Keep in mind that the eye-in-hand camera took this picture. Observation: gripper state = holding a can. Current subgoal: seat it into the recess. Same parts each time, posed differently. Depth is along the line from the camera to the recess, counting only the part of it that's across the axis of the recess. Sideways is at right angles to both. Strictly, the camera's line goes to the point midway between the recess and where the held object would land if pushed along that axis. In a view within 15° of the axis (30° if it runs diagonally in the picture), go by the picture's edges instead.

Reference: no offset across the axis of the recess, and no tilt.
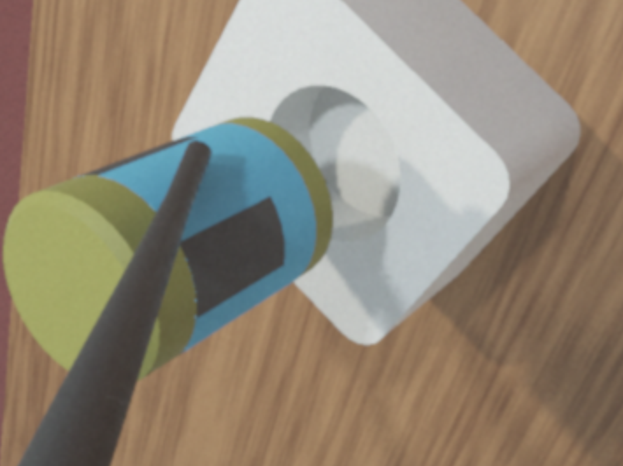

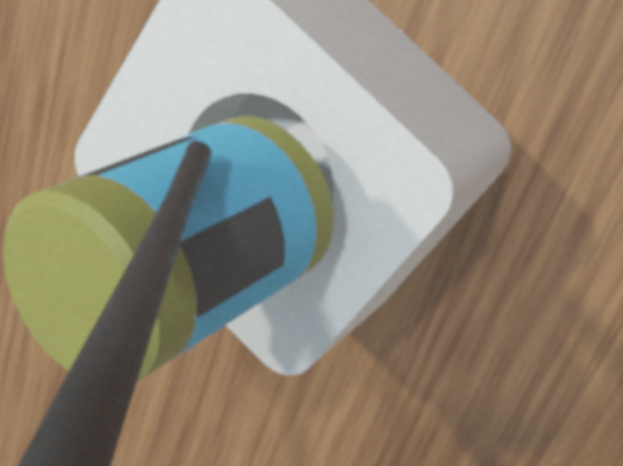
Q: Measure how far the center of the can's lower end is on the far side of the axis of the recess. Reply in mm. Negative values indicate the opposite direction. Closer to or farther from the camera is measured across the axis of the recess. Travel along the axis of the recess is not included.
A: -4.2
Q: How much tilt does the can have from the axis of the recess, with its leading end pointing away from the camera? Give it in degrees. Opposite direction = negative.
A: -9.6
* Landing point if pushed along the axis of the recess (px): (277, 192)
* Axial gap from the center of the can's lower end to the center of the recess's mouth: 4.5 mm

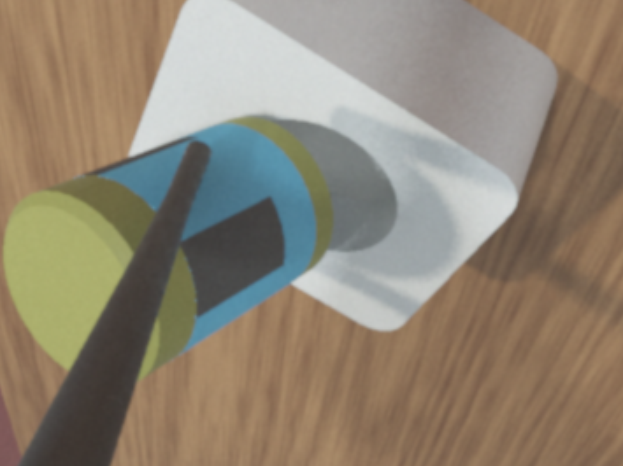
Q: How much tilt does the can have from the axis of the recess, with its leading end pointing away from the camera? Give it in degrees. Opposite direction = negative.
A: 11.3
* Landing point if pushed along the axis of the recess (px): (281, 174)
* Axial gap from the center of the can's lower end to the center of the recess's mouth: 8.2 mm

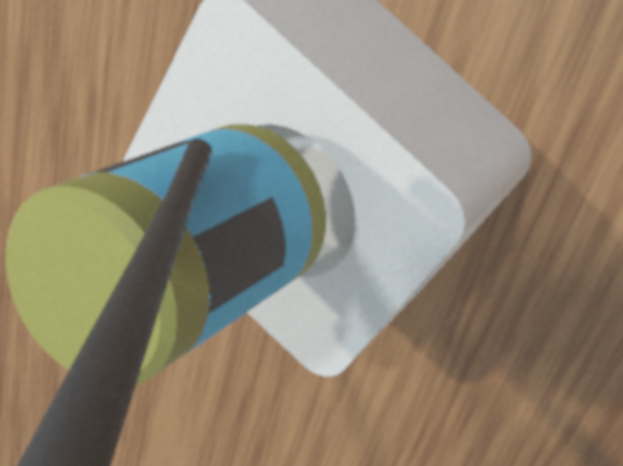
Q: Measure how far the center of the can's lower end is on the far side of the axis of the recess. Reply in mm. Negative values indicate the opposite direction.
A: -6.0
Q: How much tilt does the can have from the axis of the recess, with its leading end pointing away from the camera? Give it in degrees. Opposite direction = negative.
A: 4.8
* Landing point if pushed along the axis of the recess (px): (291, 182)
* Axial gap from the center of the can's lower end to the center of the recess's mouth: 14.9 mm
